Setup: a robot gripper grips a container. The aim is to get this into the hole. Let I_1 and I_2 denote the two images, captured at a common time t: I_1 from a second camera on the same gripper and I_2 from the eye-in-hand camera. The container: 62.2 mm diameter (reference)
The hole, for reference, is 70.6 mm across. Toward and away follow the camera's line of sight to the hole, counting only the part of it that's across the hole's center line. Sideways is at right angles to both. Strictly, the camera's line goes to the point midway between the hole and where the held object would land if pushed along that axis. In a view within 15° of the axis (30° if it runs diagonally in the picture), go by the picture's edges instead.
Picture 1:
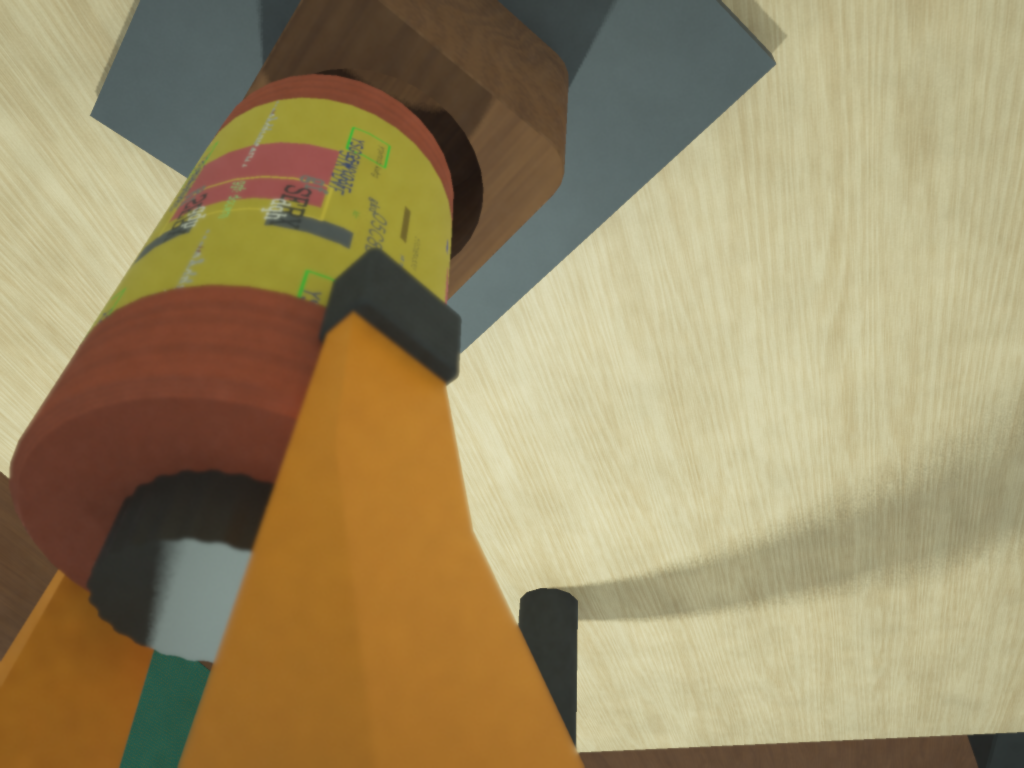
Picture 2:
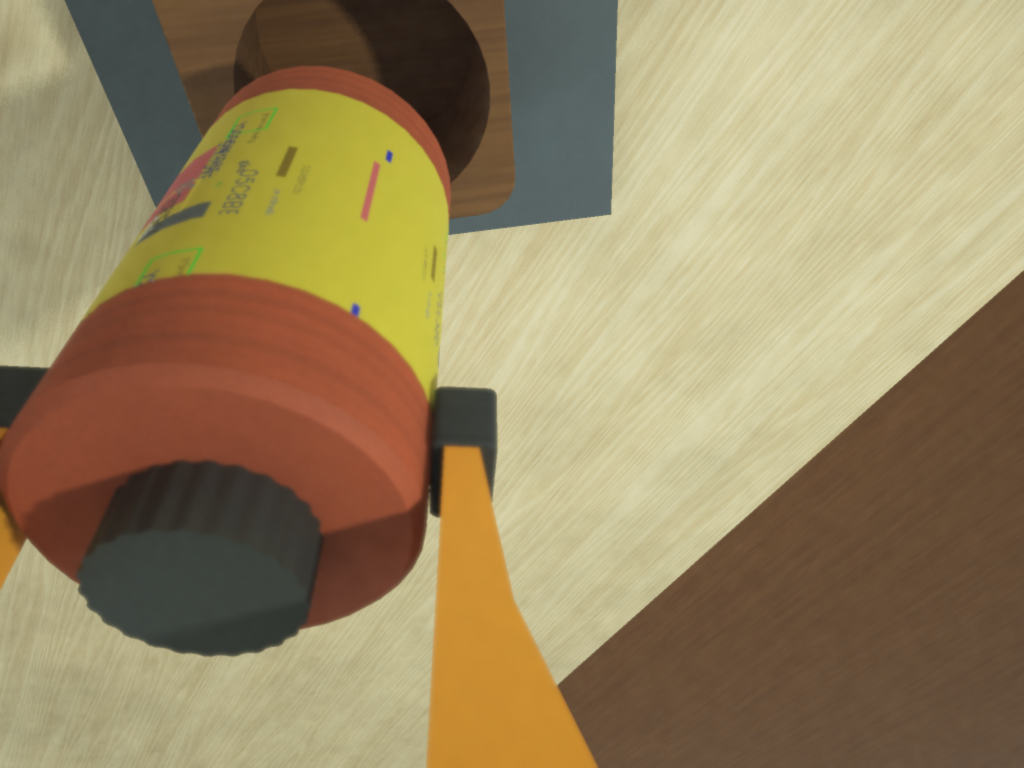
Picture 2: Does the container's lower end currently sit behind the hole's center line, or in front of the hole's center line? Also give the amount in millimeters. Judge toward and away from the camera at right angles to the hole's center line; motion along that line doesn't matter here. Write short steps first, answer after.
Picture 2: leading end at (332, 184), hole at (365, 100)
Picture 1: leading end at (336, 191), hole at (367, 185)
Let g be the gap along the axis, d the offset away from picture 2's camera, and s the offset to the right in picture 2
s ≈ -7.6 mm
In picture 2 it looks 21.4 mm out along the axis: 0.39 g + 0.92 d + 0.04 s = 21.4
In picture 1 it looks 4.9 mm out along the axis: 0.54 g - 0.39 d + 0.75 s = 4.9
Solving: g = 28.1 mm, d = 11.7 mm
=> Behind, 11.7 mm
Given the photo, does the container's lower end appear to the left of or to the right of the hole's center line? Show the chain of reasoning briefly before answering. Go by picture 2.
Leading end at (332, 184), hole at (365, 100)
Gap along the axis ≈ 28.0 mm
Pushed straight in, it lands at (336, 136)
Its miss has a component of 27.6 px to the left
Scale that way ≈ 3.61 px/mm
Offset = 27.6 / 3.61 = 7.6 mm
=> Left
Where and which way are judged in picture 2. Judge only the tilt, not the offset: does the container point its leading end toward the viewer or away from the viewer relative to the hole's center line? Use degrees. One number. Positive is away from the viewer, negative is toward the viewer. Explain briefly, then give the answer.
If it were straight, the container would be seen about 29° from end-on
It's seen about 29° from end-on
Its rear end leans 29 - 29 = 0°
=> 0
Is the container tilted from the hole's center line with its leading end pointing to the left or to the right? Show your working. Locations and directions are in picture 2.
Leading end at (332, 184)
50 mm back along its center line: (296, 292)
If it were straight, that would be at (323, 299)
The difference has a component of 26.4 px to the left
At about 4.83 px/mm, that's 26.4 / 4.83 = 5.5 mm
Its rear end leans asin(5.5 / 50) = 6° that way, so its leading end points to the right
=> Right
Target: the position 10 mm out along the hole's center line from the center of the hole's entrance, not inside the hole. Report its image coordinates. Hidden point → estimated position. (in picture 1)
(360, 202)
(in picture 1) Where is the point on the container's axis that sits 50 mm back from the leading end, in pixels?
(301, 300)
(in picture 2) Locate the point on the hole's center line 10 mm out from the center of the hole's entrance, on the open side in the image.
(365, 115)
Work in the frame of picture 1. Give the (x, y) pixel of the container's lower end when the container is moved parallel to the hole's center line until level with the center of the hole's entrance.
(359, 142)
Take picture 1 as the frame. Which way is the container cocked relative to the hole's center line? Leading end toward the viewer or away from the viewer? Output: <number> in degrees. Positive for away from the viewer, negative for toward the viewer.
5
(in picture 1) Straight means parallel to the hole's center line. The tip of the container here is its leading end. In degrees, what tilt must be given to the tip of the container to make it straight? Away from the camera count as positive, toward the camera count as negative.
-5°
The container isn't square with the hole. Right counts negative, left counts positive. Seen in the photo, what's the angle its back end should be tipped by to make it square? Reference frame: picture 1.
4°
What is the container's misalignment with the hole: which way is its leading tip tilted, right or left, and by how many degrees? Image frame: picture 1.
Left, 4 degrees
